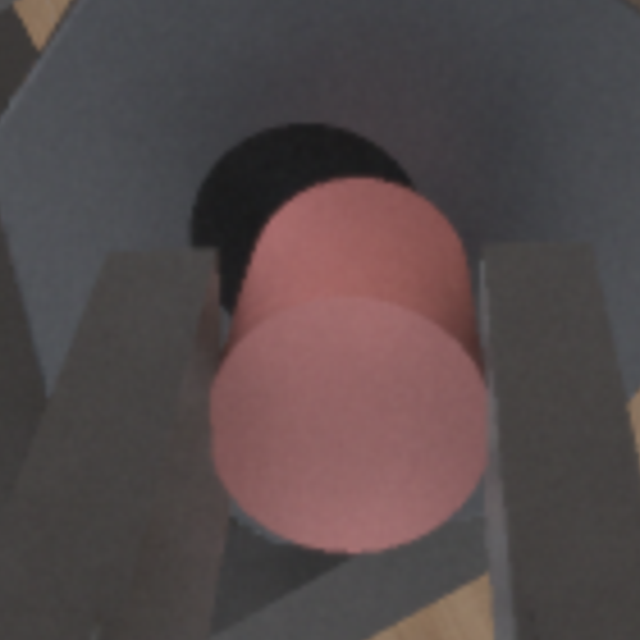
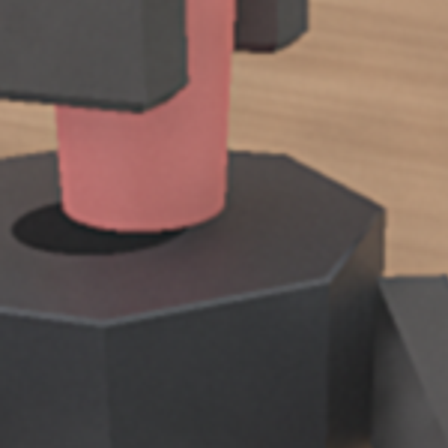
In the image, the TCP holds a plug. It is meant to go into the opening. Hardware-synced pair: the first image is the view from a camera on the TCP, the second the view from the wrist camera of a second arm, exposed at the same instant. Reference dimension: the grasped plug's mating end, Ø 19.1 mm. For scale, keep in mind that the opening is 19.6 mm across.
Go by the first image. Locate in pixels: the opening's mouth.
(308, 236)
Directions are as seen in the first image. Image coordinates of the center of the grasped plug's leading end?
(359, 280)
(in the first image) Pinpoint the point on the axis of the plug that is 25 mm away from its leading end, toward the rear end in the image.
(350, 417)
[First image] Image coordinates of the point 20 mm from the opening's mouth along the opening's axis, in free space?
(295, 332)
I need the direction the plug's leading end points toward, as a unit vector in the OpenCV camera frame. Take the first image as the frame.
[0.00, -0.40, 0.92]
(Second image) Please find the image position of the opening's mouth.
(99, 224)
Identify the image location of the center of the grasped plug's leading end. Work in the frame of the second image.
(143, 202)
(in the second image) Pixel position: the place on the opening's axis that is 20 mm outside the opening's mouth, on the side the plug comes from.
(90, 42)
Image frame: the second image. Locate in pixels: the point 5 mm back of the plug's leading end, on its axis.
(142, 159)
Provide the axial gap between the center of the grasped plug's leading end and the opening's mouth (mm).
2 mm
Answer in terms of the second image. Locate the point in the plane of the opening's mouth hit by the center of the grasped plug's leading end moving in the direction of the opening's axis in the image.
(144, 217)
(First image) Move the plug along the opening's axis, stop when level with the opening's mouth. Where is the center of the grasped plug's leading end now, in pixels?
(360, 272)
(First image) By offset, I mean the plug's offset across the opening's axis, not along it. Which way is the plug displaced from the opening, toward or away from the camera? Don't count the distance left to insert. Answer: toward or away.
away
